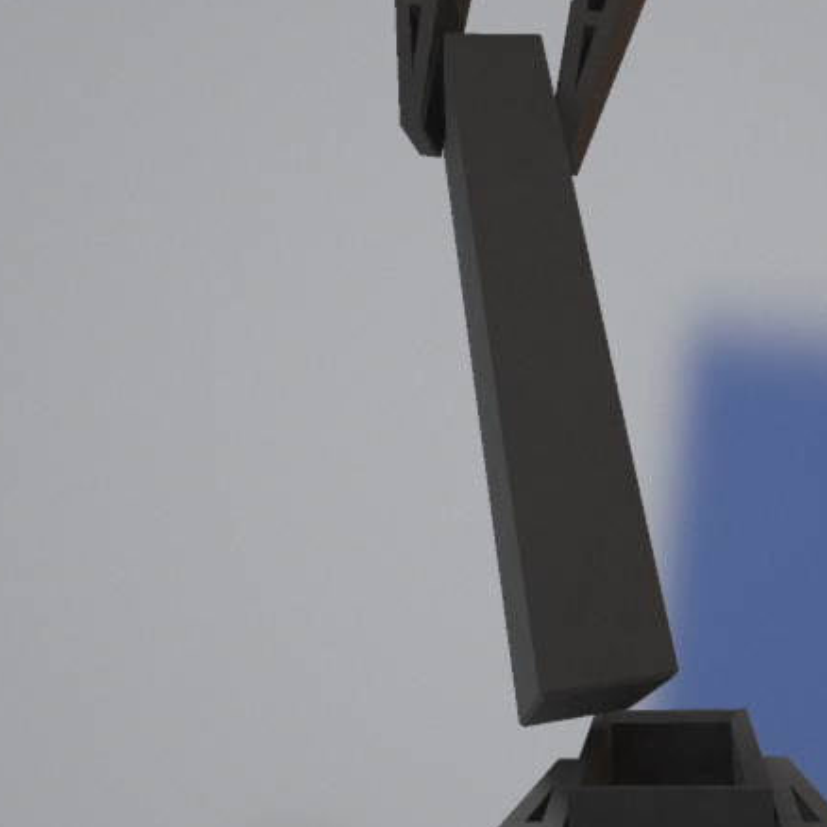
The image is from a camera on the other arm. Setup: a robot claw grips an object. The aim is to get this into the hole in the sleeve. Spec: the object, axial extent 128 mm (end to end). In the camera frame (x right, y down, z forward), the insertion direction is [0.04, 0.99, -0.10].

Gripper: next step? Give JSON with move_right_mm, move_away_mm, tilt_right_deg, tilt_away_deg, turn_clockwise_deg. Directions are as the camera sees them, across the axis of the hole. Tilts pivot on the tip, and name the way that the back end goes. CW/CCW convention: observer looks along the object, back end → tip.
{"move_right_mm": 11.6, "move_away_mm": 1.4, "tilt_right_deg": 9, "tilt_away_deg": -20, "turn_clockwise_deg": 17}

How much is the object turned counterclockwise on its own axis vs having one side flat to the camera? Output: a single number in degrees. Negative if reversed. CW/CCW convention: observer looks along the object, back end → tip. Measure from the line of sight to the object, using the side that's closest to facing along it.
+10

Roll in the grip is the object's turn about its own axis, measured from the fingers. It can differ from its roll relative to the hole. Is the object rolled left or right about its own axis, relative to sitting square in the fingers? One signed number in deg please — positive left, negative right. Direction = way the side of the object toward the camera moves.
-9
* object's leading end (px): (592, 704)
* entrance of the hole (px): (669, 743)
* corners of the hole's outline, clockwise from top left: (610, 714), (730, 713), (747, 781), (591, 782)
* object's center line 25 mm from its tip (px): (565, 547)
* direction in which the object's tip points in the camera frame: [0.18, 0.89, -0.42]
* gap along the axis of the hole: 6.4 mm
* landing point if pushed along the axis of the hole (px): (593, 748)
